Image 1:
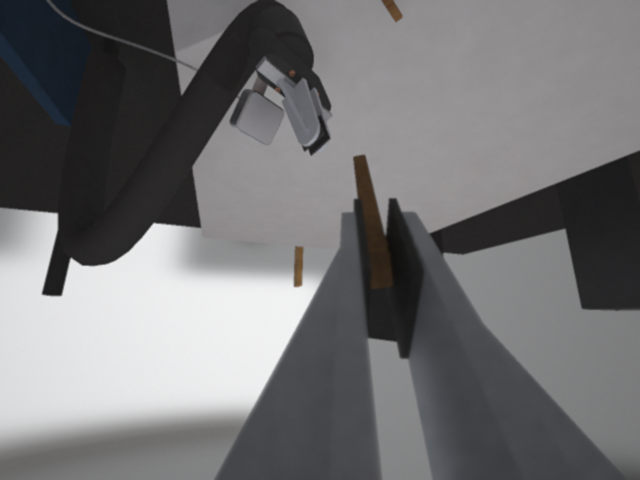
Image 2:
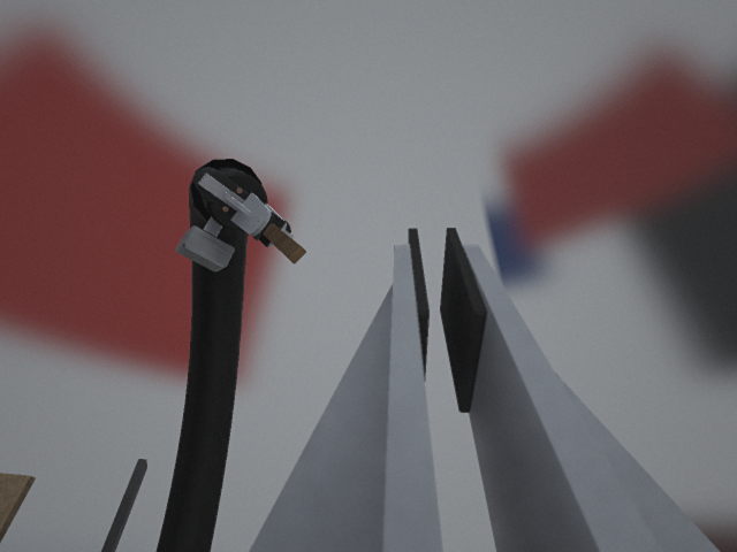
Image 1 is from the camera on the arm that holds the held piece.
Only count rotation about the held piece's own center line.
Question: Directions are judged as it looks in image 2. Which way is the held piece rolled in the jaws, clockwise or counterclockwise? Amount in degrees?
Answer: Clockwise, 9°

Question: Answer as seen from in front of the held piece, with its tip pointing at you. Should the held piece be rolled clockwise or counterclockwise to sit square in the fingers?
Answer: Counterclockwise

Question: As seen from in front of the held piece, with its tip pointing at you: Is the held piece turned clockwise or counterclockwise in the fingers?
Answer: Clockwise
